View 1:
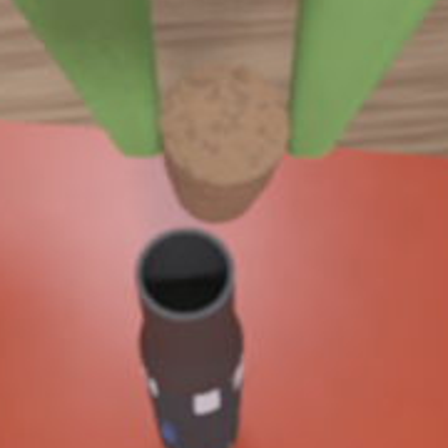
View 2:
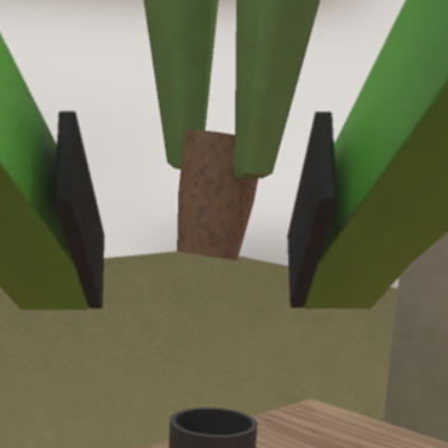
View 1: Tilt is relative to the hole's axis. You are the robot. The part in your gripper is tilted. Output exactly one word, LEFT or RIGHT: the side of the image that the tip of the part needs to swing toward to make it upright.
RIGHT
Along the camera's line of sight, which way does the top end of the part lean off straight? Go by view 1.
Toward the camera
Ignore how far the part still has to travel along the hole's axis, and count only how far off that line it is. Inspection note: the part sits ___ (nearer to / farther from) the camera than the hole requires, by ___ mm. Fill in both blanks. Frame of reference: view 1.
Nearer to, 1 mm
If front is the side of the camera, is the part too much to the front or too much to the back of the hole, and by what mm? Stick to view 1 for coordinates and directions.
Too much to the front, 1 mm.
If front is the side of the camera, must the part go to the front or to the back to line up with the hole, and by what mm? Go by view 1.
To the back, 1 mm.
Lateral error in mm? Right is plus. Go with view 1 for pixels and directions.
7 mm
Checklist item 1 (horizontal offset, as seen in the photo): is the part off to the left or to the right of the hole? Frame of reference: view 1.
Right
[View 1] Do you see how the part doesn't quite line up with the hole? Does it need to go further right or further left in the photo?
It needs to go further left.
